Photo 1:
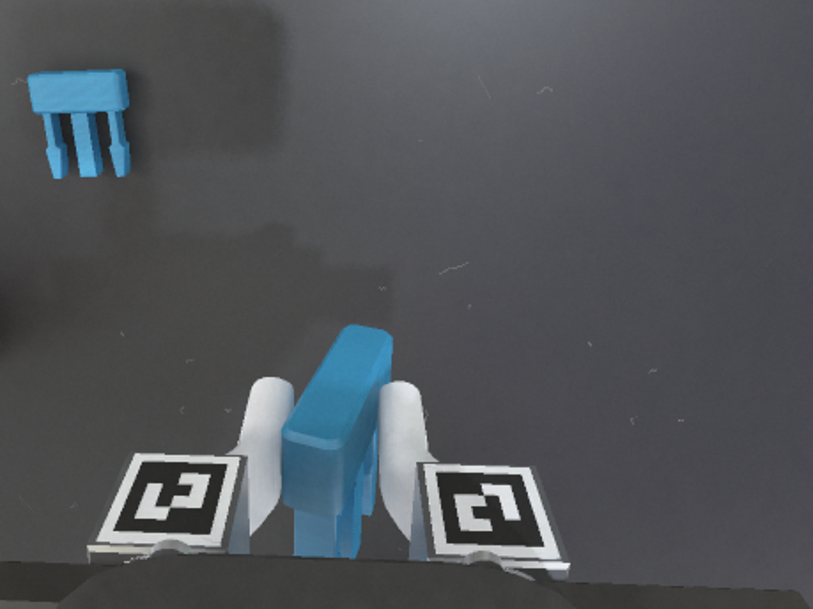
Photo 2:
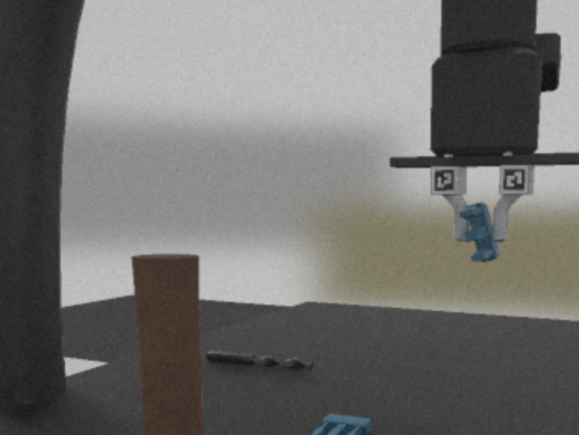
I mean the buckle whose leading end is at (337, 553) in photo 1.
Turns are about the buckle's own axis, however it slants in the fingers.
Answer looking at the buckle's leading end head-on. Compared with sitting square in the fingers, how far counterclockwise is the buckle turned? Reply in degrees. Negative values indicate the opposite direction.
17
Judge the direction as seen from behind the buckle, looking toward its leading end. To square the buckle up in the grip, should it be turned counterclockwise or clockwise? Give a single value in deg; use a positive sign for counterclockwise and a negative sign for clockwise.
17
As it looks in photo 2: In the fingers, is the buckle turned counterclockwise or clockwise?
Counterclockwise
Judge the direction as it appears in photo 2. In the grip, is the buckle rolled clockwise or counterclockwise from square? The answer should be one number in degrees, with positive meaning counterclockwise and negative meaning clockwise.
17
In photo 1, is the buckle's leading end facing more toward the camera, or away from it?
Away
